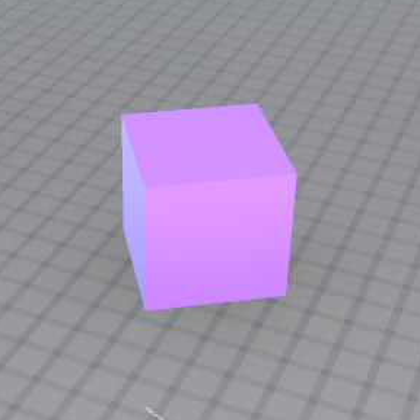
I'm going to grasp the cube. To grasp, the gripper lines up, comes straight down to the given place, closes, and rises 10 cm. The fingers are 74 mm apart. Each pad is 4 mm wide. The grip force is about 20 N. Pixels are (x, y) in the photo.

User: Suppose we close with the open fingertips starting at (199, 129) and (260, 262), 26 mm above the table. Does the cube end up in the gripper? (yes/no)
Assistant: yes
